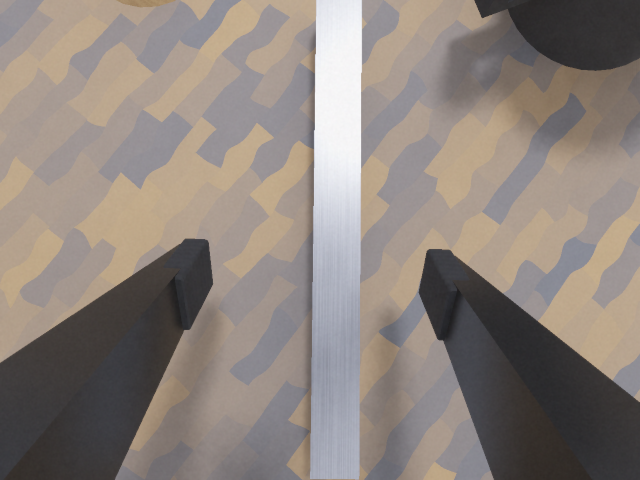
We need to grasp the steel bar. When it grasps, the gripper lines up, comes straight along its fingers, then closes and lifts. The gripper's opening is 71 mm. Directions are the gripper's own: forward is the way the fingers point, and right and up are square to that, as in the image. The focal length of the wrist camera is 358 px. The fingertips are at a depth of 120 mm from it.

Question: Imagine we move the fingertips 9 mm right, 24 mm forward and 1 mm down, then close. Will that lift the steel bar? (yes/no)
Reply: no

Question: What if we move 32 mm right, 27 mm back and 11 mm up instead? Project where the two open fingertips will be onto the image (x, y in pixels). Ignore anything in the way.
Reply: (301, 282) and (578, 293)

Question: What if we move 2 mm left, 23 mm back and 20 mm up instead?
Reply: (169, 239) and (448, 250)

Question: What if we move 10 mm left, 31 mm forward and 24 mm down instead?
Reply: (213, 274) and (373, 280)
